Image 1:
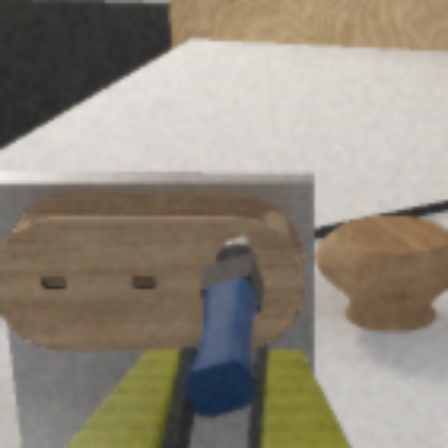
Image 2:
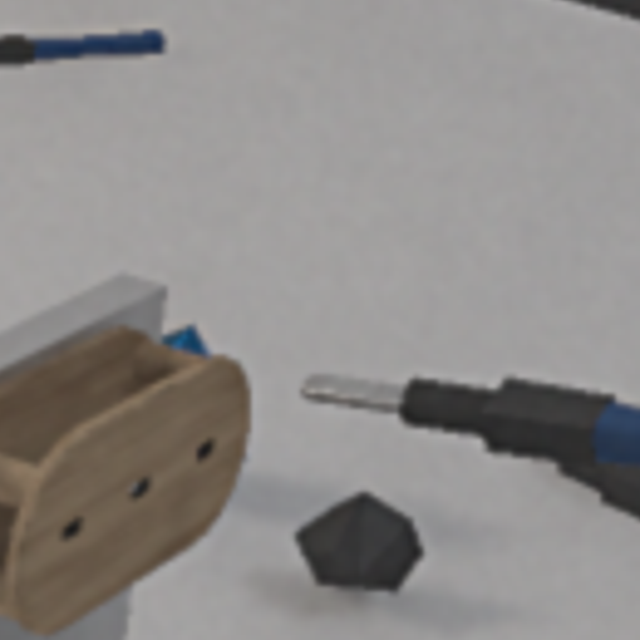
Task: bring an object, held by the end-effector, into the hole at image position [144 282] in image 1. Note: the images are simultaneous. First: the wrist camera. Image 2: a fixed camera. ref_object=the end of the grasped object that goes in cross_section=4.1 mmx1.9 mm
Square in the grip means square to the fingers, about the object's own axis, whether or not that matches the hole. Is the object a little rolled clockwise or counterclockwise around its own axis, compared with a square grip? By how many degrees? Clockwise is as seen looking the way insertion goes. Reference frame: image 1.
Unclear from this view: probably between 5° counterclockwise and 38° counterclockwise. A closer look or another angle would help.
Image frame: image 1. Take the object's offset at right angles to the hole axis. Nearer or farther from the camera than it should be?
nearer
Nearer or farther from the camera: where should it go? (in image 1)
farther
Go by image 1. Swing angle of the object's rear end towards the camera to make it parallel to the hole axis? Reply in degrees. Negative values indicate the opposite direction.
-8
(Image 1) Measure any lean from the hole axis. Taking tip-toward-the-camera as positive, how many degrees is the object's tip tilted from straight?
-8 degrees
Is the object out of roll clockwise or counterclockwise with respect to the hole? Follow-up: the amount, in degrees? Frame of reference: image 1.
Can't tell exactly from this view: somewhere between 5° counterclockwise and 38° counterclockwise. A closer look or another angle would help.
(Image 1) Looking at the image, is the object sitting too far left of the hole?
No
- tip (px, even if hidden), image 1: [237, 242]
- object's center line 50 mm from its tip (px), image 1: [227, 332]
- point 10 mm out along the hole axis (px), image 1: [137, 305]
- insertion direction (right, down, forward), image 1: [-0.03, -0.43, 0.90]
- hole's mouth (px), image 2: [140, 488]
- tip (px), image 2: [305, 385]
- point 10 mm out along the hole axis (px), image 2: [217, 513]
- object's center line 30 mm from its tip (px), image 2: [555, 423]
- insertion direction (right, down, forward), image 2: [-0.82, -0.28, 0.51]
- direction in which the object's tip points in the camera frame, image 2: [-0.83, -0.15, 0.53]
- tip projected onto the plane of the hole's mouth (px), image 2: [221, 360]
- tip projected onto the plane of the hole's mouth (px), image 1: [241, 220]
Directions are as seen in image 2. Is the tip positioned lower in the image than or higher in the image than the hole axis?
higher
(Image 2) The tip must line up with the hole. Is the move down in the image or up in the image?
down
